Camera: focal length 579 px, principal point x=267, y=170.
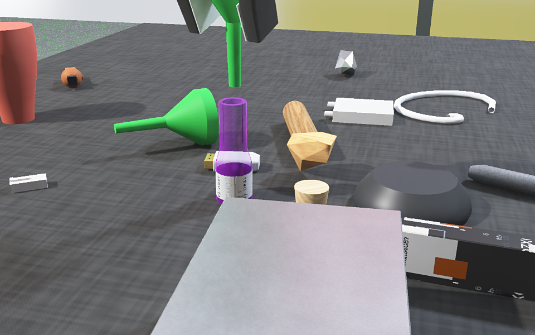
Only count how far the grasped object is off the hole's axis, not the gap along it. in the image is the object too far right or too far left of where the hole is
too far right
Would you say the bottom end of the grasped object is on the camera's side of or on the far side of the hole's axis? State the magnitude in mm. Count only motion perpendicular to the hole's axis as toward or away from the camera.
Hard to tell from this view: probably between 3.0 mm to the far side and 13.0 mm to the far side. I'd look again from closer, or from another side.
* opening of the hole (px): x=232, y=101
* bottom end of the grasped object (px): x=234, y=85
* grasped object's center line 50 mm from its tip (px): x=232, y=7
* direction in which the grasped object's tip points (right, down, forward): [0.00, 0.91, 0.41]
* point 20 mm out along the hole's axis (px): x=231, y=71
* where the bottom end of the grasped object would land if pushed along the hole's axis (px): x=235, y=99
